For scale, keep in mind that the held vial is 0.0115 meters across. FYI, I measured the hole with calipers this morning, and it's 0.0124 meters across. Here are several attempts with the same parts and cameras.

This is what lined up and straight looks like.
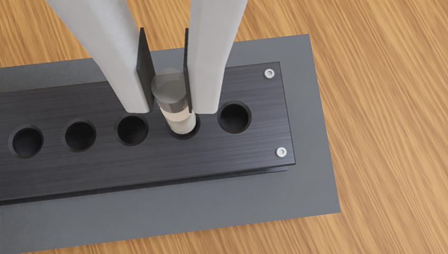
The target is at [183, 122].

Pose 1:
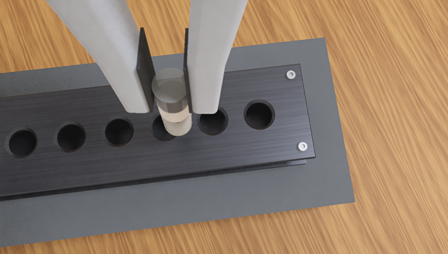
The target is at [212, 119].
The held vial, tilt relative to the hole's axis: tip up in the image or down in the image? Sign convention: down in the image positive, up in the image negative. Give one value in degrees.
+1
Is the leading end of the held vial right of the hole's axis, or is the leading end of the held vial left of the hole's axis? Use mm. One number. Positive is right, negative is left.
-14
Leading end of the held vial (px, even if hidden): [178, 123]
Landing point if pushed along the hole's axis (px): [182, 132]

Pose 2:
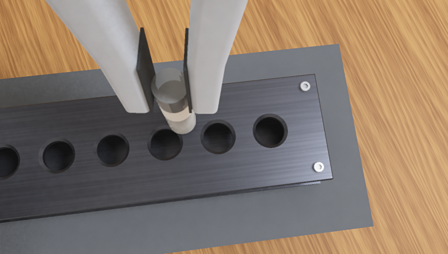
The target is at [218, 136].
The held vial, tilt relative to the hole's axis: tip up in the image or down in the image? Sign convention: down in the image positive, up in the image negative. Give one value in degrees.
0
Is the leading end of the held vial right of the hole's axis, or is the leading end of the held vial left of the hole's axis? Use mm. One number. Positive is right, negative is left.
-15
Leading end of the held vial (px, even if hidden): [182, 121]
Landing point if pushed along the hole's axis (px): [182, 121]

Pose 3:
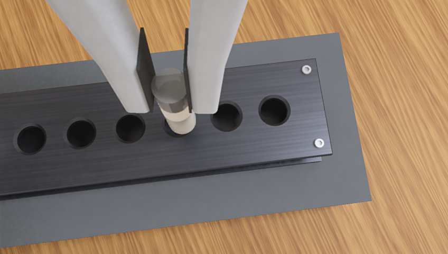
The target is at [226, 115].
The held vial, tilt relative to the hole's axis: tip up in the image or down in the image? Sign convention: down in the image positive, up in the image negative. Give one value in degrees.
0
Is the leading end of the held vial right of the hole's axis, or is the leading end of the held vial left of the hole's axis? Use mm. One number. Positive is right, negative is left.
-19
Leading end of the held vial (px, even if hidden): [182, 121]
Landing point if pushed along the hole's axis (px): [185, 128]

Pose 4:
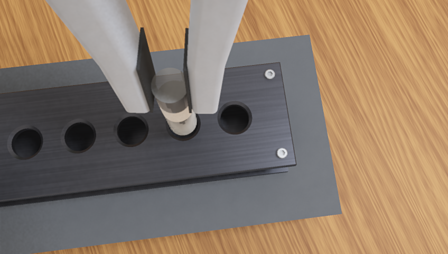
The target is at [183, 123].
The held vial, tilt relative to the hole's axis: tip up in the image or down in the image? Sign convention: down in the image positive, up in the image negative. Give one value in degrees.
0
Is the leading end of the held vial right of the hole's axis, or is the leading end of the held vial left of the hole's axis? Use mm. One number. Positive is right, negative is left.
0
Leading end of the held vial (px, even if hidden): [183, 122]
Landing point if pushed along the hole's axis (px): [183, 123]

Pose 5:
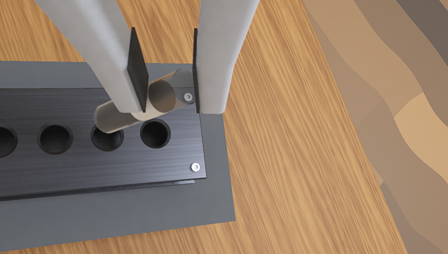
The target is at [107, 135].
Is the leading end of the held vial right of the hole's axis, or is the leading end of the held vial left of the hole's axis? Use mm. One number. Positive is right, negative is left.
-3
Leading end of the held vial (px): [105, 119]
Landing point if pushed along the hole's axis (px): [99, 134]

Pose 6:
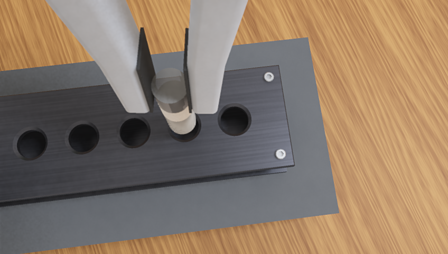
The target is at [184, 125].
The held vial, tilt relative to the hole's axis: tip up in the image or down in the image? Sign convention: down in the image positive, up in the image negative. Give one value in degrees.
0
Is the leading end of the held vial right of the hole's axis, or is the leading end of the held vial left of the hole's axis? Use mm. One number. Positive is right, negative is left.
0
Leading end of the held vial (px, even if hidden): [182, 121]
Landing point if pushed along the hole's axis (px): [183, 124]

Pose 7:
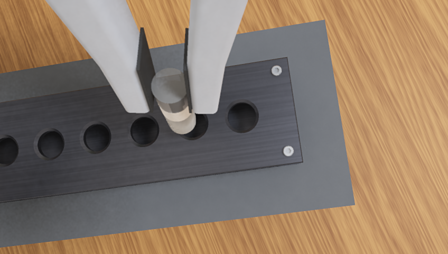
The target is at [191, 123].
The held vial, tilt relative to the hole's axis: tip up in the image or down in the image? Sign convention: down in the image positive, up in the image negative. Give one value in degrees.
+6
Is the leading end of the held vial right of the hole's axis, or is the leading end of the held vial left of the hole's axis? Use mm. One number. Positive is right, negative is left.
-2
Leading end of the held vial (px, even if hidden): [182, 121]
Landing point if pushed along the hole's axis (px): [186, 123]
